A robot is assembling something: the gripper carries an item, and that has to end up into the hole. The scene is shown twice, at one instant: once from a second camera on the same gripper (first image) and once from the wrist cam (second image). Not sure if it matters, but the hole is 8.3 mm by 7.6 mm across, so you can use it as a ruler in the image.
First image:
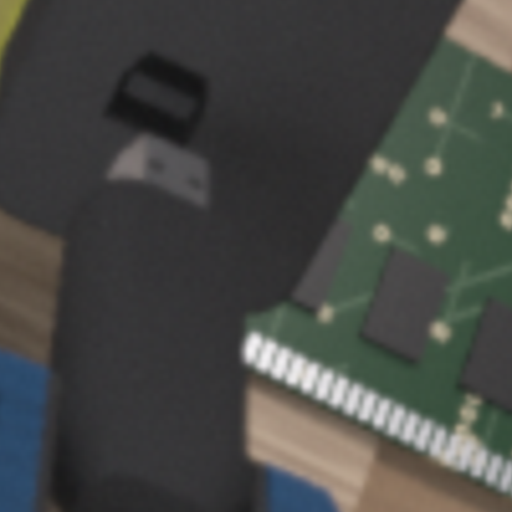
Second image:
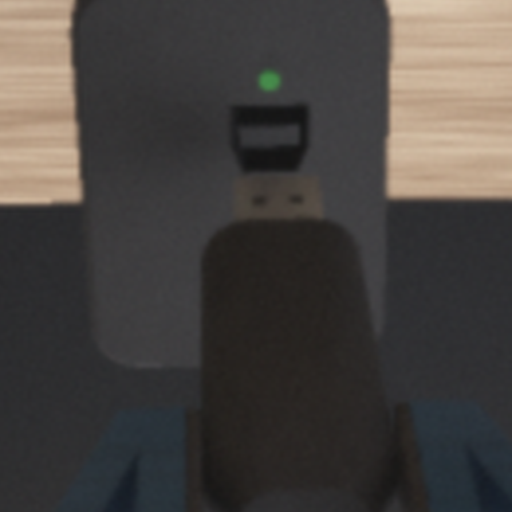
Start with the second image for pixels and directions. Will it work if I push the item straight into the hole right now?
Yes. It's lined up and straight, so slide it straight in.
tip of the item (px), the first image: (157,181)
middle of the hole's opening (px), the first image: (160,99)
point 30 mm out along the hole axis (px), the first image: (154,247)
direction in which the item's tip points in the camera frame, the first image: [0.00, -0.54, 0.84]
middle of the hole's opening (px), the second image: (270,139)
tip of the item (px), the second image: (275,209)
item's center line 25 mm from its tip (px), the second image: (287,335)
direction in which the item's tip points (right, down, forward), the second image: [0.00, -0.51, 0.86]
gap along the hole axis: 17 mm
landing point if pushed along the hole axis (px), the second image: (269,139)
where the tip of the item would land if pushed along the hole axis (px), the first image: (161,100)
